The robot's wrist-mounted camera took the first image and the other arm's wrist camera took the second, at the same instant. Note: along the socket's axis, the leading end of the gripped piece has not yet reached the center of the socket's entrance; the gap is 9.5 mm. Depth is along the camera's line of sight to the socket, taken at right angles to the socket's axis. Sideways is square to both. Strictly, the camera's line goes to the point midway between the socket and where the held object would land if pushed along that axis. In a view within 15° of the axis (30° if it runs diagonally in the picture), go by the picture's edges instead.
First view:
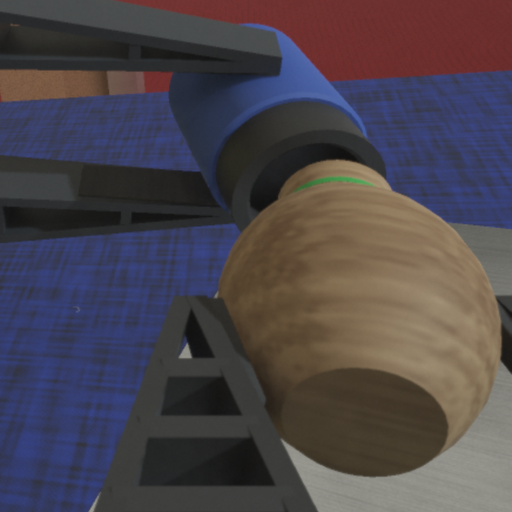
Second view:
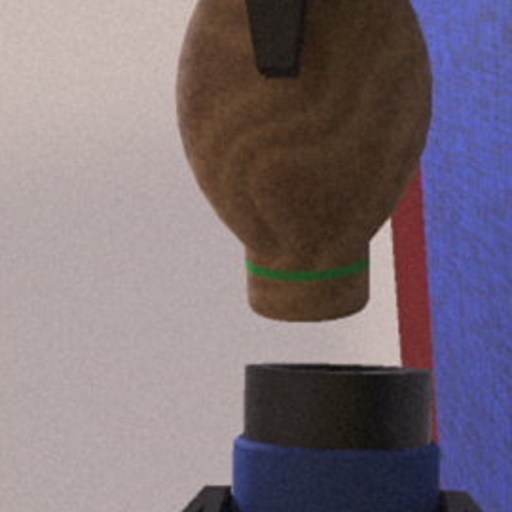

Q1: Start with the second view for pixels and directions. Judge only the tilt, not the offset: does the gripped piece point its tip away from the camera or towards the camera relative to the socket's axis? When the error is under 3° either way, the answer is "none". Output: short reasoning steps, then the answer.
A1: If it were straight, the gripped piece would be seen about 91° from end-on
It's seen about 72° from end-on
Its rear end leans 91 - 72 = 19° towards the camera, so its tip points away from the camera
=> away

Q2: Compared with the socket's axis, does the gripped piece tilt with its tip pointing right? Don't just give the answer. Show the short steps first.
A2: Tip at x=308, y=303
30 mm back along its center line: x=303, y=100
If it were straight, that would be at x=313, y=102
The difference has a component of 9.4 px left
At about 6.92 px/mm, that's 9.4 / 6.92 = 1.4 mm
Its rear end leans asin(1.4 / 30) = 3° that way, so its tip points right
=> yes

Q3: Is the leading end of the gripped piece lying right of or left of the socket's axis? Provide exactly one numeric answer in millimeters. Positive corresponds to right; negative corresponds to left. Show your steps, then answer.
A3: Tip at x=308, y=303, socket at x=338, y=367
Gap along the axis ≈ 9.5 mm
Pushed straight in, it lands at x=307, y=366
Its miss has a component of 31.1 px left
Scale that way ≈ 6.65 px/mm
Offset = 31.1 / 6.65 = 4.7 mm
=> -4.7

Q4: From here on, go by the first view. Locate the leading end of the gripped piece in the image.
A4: x=334, y=203

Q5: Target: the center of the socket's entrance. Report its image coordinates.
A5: x=308, y=194

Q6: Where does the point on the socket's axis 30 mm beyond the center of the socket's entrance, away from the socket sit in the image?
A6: x=381, y=305

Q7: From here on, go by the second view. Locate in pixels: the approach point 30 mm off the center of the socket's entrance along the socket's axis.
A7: x=343, y=166

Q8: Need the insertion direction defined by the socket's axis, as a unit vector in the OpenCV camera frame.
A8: [-0.02, 1.00, 0.05]

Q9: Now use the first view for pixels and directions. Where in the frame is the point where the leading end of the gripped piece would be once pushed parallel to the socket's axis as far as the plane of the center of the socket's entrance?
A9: x=313, y=173
